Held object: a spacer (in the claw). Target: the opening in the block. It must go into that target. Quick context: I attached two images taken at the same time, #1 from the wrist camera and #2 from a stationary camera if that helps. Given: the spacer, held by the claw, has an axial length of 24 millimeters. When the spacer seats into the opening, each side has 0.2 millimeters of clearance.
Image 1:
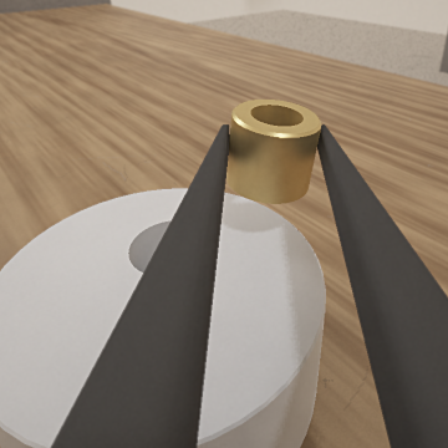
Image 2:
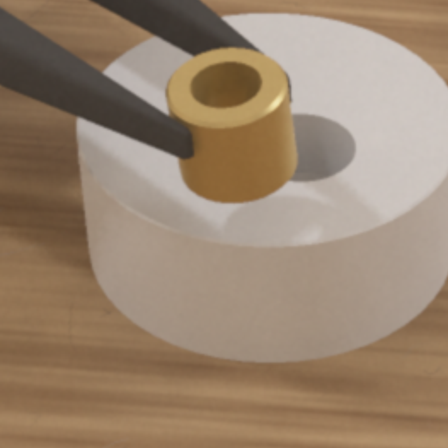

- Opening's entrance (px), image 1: (172, 246)
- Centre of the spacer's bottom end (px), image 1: (267, 179)
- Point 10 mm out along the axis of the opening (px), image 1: (170, 221)
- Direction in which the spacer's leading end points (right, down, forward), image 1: [-0.10, 0.88, 0.46]
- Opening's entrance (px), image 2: (300, 147)
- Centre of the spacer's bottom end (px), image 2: (238, 163)
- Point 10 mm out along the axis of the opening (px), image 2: (300, 115)
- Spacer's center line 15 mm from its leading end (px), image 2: (230, 115)
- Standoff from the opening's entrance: 18.6 mm
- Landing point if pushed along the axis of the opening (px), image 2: (240, 223)
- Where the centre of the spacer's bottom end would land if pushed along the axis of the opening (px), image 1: (266, 223)
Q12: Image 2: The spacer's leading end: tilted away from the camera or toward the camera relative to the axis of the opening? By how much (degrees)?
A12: 3° away
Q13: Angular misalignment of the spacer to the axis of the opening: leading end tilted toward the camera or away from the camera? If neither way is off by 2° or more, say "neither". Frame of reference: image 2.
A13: Away
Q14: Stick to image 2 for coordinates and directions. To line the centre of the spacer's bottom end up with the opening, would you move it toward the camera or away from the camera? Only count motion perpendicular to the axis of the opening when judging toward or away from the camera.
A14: Away
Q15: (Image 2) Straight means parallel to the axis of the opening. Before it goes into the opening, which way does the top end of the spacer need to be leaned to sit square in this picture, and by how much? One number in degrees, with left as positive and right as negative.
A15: -5°
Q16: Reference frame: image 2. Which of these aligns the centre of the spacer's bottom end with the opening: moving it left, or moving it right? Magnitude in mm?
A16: 15.6 mm right
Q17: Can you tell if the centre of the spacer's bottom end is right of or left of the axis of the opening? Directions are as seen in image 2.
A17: Left
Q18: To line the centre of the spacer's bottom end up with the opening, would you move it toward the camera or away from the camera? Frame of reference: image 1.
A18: Toward
